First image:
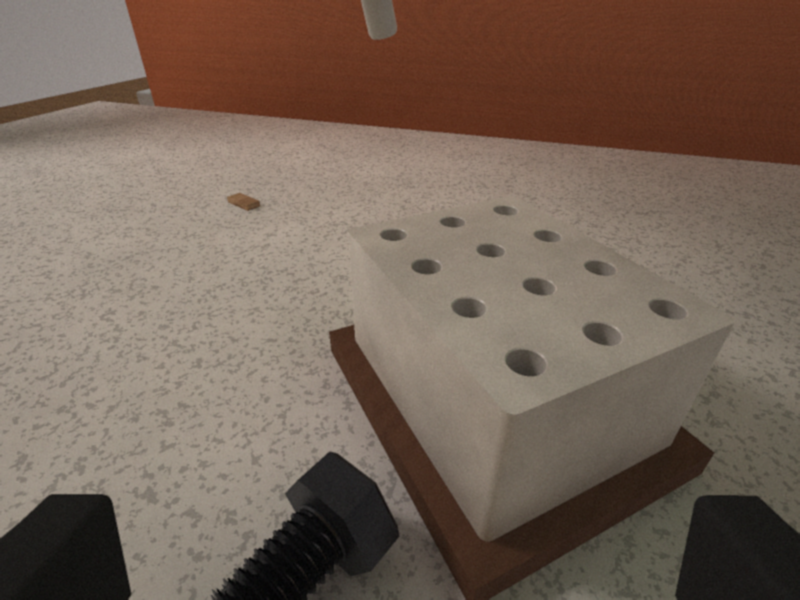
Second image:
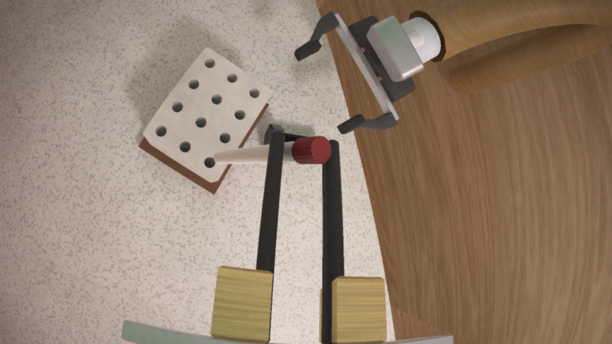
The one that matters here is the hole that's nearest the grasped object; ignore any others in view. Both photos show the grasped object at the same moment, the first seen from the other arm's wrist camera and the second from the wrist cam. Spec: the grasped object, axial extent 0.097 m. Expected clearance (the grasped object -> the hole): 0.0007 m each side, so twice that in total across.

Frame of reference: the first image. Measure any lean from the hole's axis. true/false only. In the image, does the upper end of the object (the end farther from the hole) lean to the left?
true
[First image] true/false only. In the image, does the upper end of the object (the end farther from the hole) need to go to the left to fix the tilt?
false
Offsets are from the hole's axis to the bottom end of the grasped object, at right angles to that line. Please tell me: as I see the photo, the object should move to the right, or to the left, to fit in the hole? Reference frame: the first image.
To the right
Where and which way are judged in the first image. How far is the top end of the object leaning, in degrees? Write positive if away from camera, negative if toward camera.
-12°
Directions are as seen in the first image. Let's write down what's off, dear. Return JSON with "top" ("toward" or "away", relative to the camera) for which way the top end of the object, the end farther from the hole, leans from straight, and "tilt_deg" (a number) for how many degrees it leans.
{"top": "toward", "tilt_deg": 12}
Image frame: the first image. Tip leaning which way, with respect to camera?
Away from the camera.
